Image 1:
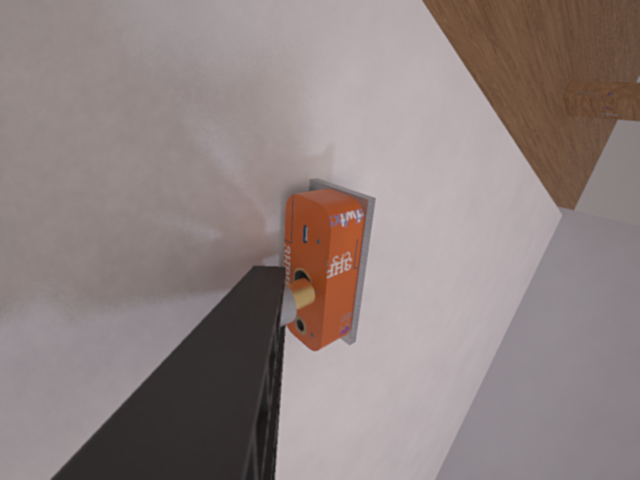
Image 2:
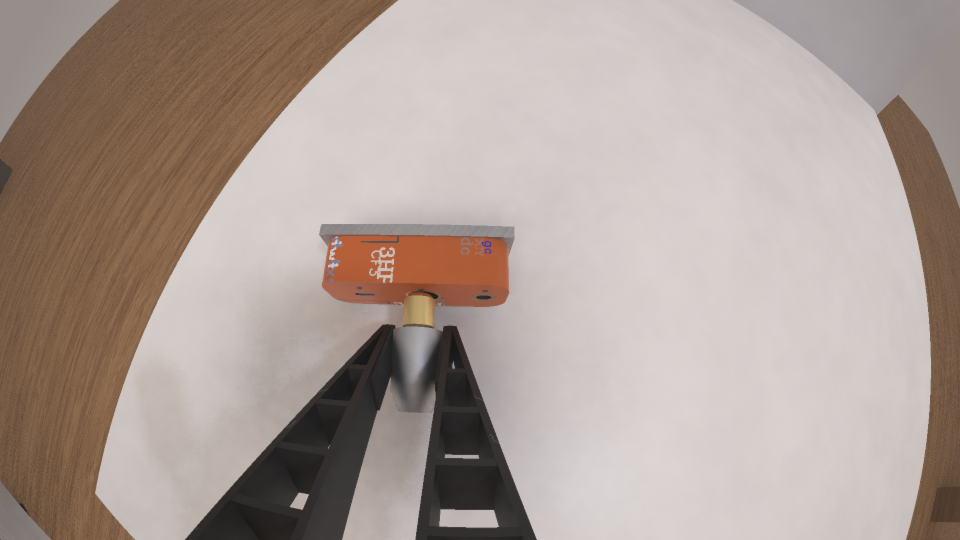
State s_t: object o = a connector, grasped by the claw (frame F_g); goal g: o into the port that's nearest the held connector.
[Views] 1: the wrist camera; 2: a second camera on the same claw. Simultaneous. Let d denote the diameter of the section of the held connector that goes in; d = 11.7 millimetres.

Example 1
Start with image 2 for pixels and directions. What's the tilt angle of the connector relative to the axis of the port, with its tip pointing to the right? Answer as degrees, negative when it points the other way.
0
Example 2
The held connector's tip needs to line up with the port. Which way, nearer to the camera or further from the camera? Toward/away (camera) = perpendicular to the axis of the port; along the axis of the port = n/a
Further
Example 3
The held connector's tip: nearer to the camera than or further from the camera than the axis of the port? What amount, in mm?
Nearer, 7.0 mm
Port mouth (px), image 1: [302, 282]
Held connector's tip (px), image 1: [309, 290]
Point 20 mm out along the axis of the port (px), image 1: [265, 297]
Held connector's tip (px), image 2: [419, 295]
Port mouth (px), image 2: [423, 296]
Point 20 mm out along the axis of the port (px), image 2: [420, 345]
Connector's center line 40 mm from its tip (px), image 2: [415, 402]
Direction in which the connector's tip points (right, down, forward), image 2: [0.01, -0.95, 0.33]
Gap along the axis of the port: 2.0 mm
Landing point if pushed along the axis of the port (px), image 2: [420, 290]
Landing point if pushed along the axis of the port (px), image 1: [312, 288]
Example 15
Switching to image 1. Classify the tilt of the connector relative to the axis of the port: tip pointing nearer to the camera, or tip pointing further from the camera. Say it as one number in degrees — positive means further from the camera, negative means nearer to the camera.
0
